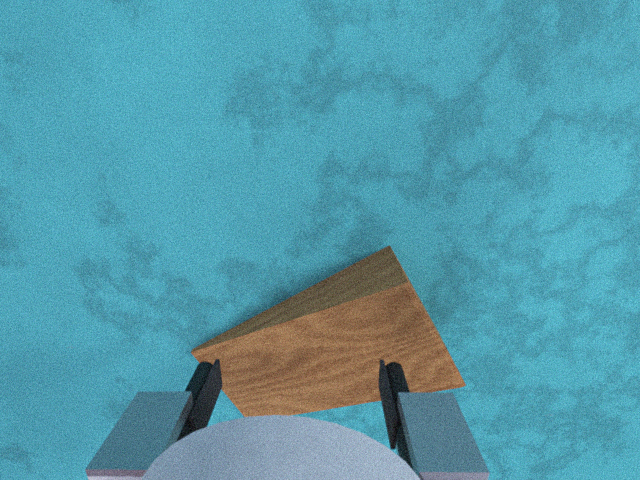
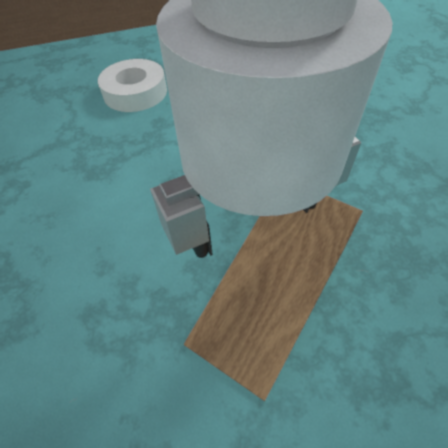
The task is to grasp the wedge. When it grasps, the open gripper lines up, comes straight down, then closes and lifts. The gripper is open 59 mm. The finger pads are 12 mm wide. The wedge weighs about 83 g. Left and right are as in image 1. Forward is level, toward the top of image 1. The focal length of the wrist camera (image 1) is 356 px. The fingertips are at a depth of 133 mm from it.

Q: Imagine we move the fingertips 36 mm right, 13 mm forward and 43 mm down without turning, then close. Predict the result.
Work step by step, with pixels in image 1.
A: Open fingertips: (319, 288) and (443, 288)
Their height above the table: 6 mm
Way in: a finger hits the wedge at (317, 311).
Answer: A finger hits the wedge on the way in.

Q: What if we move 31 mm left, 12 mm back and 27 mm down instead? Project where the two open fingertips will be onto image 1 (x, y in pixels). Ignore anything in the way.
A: (173, 352) and (301, 352)

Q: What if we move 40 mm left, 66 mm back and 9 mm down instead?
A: (154, 476) and (281, 477)

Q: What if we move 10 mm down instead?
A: (228, 355) and (375, 355)
